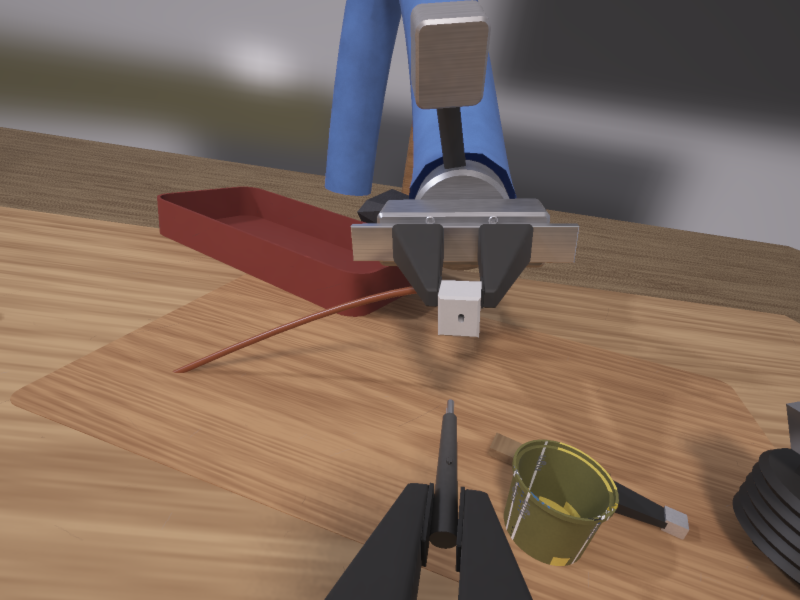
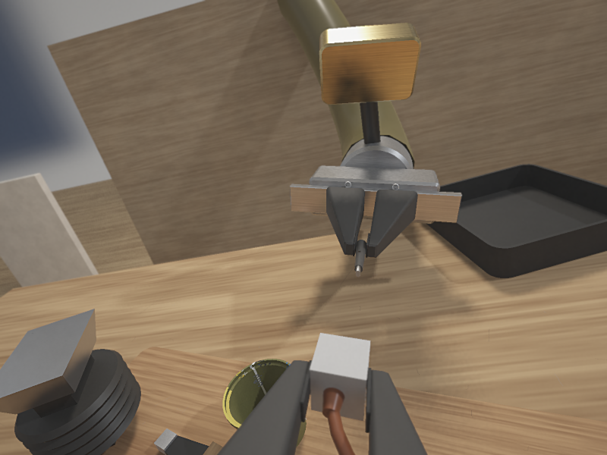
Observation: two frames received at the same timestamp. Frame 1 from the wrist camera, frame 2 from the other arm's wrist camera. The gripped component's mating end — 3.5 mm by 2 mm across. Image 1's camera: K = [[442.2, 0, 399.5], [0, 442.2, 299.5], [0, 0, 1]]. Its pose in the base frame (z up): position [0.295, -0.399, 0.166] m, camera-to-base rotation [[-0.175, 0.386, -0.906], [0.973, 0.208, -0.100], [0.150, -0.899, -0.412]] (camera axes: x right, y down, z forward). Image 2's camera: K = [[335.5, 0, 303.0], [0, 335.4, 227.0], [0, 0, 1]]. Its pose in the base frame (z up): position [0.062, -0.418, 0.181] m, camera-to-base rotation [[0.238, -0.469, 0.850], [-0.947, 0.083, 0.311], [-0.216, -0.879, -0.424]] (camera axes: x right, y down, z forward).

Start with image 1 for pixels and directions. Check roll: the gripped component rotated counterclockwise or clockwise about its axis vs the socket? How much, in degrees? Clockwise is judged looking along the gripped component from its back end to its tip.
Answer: Unclear from this view: somewhere between 28.0 degrees clockwise and 1.0 degrees counterclockwise. A closer look or another angle would help.
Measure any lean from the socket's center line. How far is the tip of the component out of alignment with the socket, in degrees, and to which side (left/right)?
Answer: 3.3 degrees, left
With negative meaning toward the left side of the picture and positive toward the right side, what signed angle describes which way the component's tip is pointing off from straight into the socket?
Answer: -3.3°
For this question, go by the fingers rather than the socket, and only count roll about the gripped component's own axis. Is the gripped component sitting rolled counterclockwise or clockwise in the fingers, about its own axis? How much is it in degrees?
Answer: Hard to tell from this view: somewhere between 31.0 degrees clockwise and 2.0 degrees clockwise. I'd look again from closer, or from another side.
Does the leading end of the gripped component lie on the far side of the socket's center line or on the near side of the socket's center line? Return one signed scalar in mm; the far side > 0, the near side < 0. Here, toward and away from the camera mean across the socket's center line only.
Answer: 1.0
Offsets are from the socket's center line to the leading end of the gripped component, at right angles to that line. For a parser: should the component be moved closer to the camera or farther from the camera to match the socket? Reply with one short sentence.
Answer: It should be moved closer to the camera.
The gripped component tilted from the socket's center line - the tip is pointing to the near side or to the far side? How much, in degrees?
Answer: 8.1 degrees to the near side
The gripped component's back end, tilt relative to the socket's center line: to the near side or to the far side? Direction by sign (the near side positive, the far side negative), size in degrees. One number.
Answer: -8.1
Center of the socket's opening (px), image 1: (461, 318)
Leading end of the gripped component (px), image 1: (450, 403)
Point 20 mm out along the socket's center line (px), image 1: (457, 345)
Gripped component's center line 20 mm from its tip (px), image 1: (447, 464)
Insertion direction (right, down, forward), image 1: [0.18, -0.43, 0.89]
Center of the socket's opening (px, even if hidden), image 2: (341, 354)
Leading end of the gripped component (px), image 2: (357, 273)
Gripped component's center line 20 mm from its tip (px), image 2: (360, 257)
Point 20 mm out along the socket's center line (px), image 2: (349, 314)
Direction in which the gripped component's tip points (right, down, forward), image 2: [-0.21, 0.30, -0.93]
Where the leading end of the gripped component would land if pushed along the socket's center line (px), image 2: (341, 356)
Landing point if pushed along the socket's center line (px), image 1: (461, 320)
